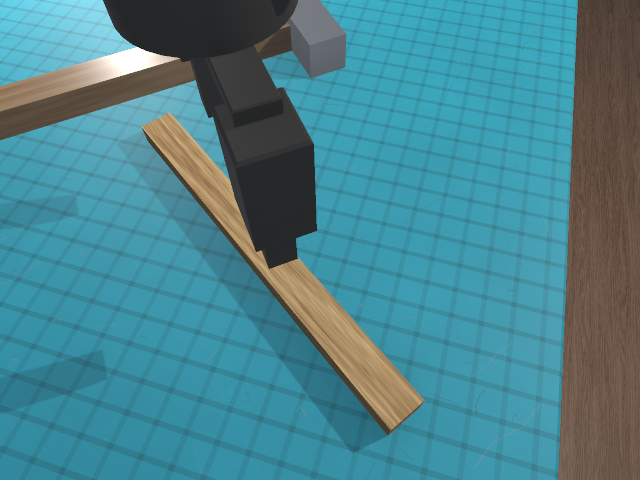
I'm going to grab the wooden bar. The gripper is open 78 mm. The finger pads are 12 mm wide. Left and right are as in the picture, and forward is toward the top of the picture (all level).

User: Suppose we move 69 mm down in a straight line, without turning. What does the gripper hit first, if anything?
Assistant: The wooden bar
